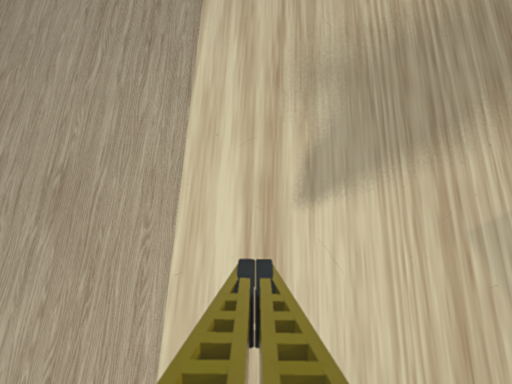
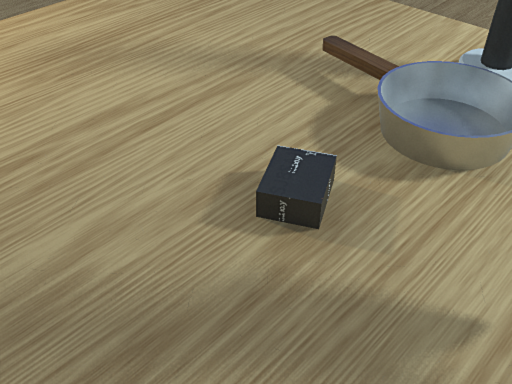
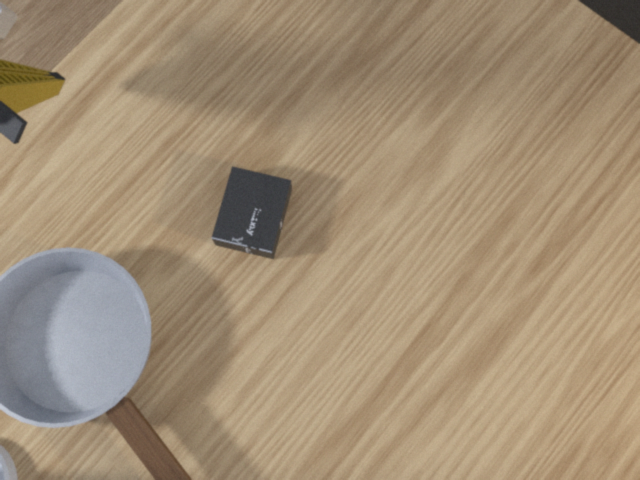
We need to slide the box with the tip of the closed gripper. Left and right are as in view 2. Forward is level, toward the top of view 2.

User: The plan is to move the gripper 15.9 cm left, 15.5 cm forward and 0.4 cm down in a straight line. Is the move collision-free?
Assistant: Yes
